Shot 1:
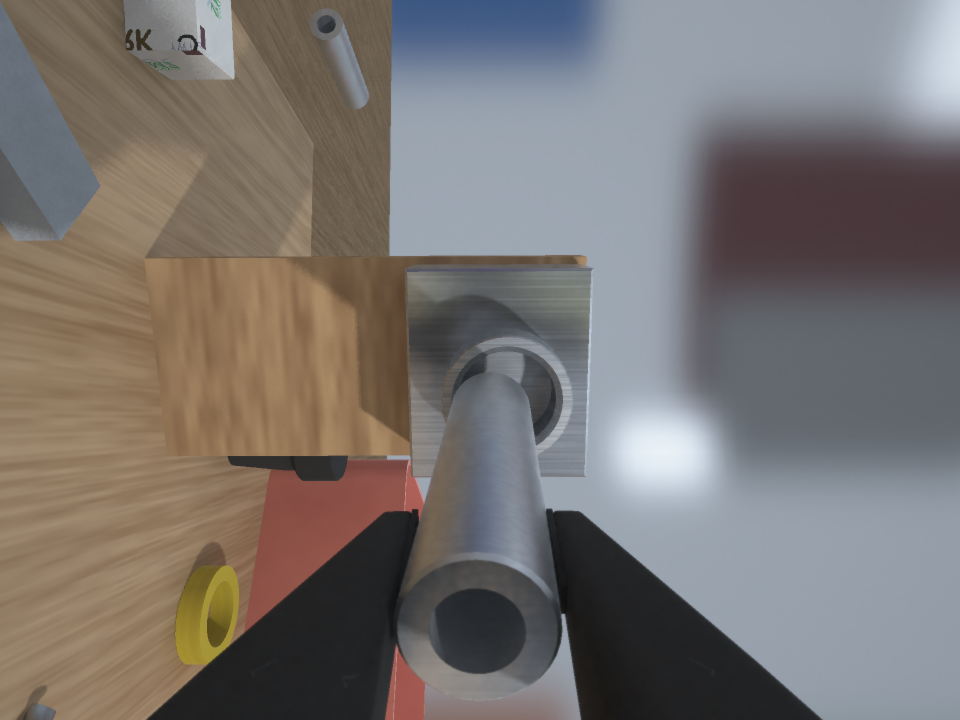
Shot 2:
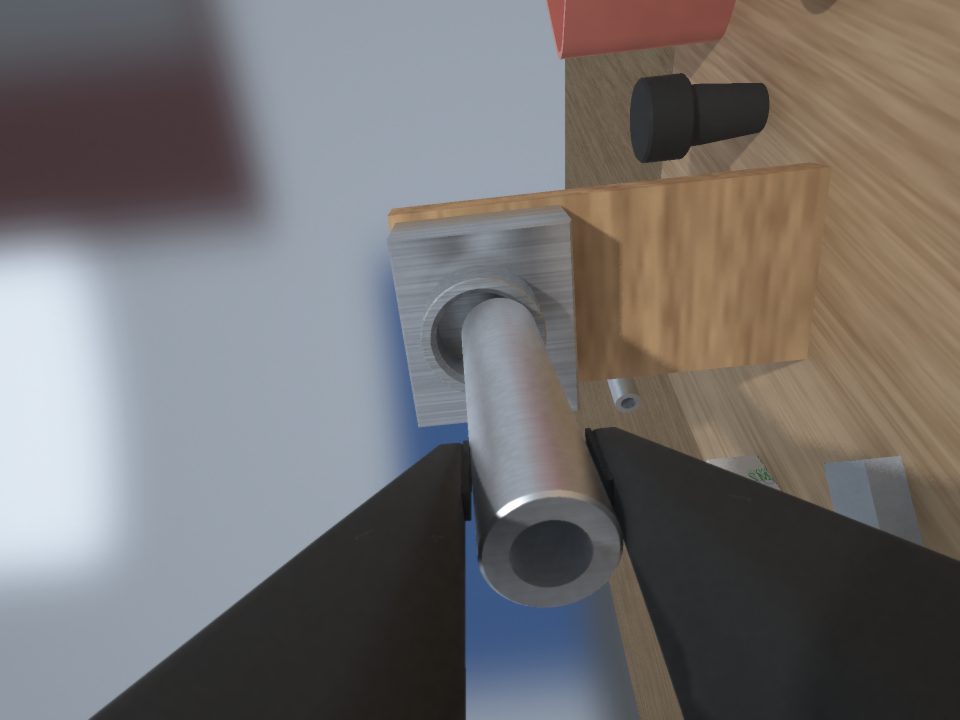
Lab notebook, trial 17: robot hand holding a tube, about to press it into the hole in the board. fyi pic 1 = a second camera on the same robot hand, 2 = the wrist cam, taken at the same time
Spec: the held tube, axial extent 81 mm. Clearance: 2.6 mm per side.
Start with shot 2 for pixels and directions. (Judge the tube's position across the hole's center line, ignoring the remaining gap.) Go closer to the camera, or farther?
Farther.
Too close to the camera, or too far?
Too close.
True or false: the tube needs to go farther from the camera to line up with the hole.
True
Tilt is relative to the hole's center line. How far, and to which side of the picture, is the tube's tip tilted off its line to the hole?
2° to the left
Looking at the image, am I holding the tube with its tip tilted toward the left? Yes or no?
Yes
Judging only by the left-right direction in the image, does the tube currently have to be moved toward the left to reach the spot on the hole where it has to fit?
Yes
